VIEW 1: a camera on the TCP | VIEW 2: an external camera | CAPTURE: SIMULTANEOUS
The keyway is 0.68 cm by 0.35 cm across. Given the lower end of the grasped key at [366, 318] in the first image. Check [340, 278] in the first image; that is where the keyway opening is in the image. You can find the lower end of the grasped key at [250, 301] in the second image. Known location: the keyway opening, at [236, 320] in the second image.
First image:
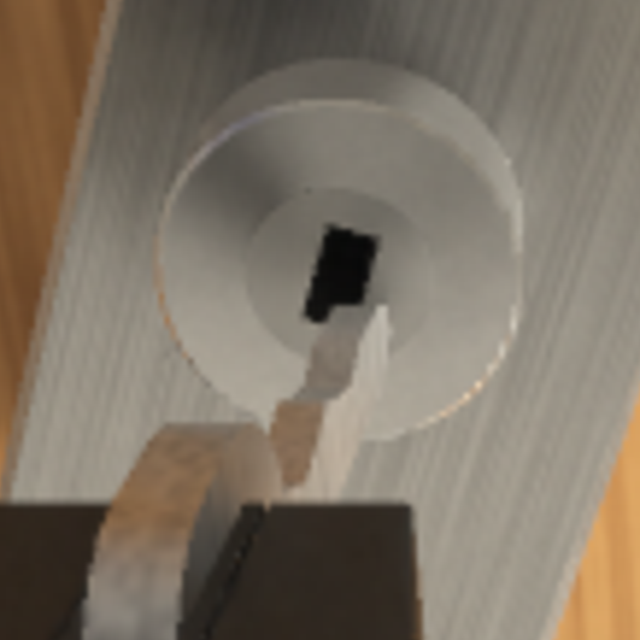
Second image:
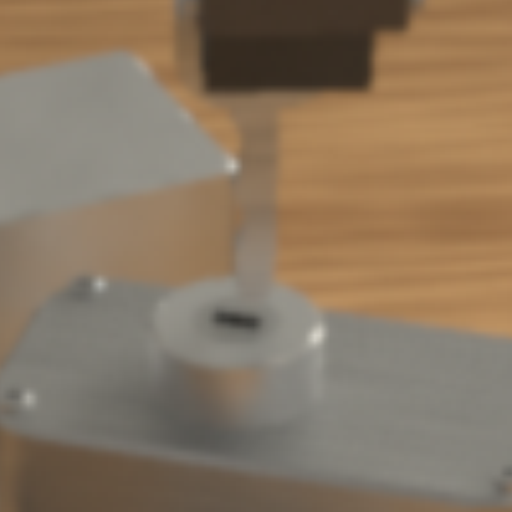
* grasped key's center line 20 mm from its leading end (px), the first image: [306, 453]
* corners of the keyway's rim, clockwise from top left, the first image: [327, 223], [380, 238], [353, 333], [300, 318]
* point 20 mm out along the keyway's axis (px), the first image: [314, 402]
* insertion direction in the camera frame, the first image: [-0.11, -0.44, 0.89]
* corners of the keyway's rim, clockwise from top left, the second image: [215, 310], [263, 317], [256, 330], [208, 323]
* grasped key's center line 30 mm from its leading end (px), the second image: [255, 120]
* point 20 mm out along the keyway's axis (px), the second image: [236, 192]
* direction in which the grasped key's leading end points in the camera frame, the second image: [-0.05, 0.77, 0.64]
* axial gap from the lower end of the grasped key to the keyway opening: 2 mm
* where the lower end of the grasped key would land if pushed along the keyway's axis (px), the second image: [250, 313]
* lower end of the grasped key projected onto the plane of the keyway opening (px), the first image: [368, 307]
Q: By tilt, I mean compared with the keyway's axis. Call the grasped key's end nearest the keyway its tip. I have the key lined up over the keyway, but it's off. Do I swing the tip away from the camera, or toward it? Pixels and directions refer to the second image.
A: Toward the camera.
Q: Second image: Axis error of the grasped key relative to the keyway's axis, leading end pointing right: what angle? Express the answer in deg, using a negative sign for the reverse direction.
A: -1
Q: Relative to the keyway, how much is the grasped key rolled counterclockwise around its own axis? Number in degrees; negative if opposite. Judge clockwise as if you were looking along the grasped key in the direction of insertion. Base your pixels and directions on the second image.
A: 20
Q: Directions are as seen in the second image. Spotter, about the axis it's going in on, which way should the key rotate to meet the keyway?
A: Clockwise
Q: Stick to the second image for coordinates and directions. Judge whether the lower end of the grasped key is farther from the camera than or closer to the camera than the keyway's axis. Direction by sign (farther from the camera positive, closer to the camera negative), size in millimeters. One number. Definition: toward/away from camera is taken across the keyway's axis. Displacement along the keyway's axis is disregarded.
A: 2
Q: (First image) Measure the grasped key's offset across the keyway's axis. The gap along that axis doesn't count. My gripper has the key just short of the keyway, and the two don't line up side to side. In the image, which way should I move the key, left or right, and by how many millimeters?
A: Left, 2 mm
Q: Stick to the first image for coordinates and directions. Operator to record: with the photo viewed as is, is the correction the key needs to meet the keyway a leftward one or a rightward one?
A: Leftward
